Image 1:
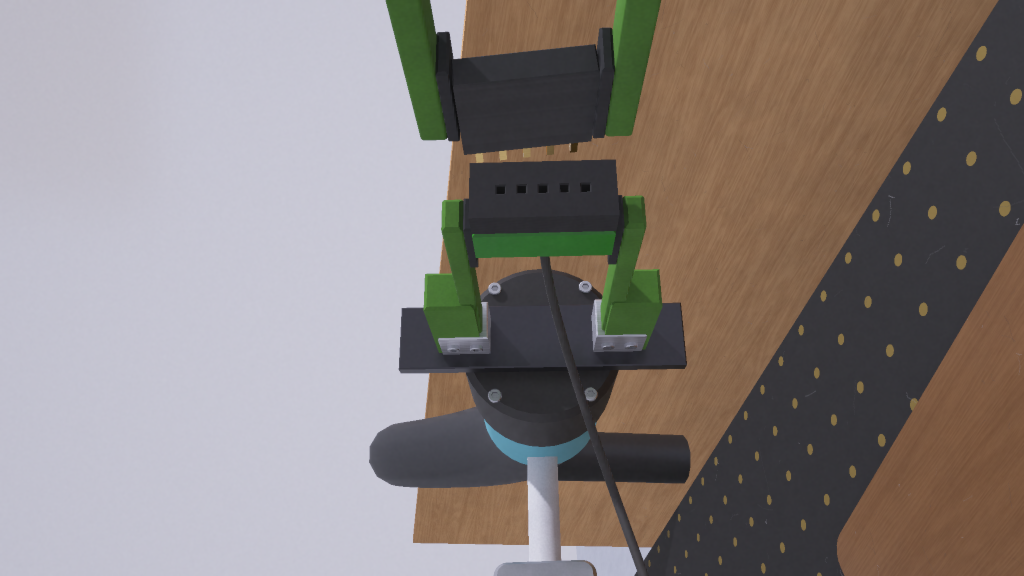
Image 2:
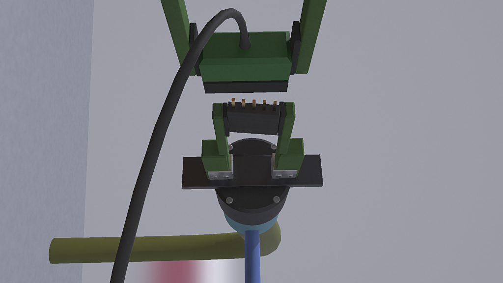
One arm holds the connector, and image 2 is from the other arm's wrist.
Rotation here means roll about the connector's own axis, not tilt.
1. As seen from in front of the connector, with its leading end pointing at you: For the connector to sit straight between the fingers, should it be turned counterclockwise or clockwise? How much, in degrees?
counterclockwise, 6°
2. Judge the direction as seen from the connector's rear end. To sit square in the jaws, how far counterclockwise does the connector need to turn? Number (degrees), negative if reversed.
-6
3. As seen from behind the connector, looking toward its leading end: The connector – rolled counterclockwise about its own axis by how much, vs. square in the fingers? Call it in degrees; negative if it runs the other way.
+6
